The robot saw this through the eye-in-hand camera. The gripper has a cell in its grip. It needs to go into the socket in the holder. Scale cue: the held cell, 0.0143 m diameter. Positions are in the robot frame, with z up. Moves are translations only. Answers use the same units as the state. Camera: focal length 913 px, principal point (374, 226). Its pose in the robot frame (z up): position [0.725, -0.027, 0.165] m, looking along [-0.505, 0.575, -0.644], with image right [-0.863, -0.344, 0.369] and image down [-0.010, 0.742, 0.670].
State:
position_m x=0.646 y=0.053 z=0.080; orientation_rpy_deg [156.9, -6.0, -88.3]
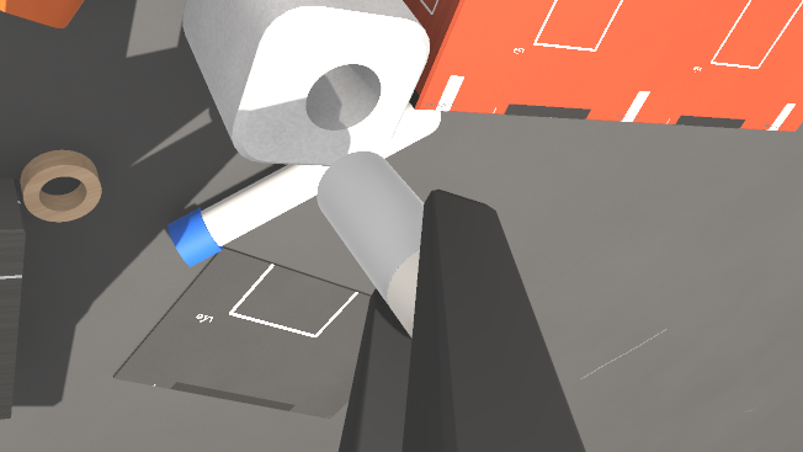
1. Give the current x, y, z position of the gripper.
x=0.646 y=0.053 z=0.080
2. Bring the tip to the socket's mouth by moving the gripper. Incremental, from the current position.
x=-0.002 y=-0.007 z=-0.017
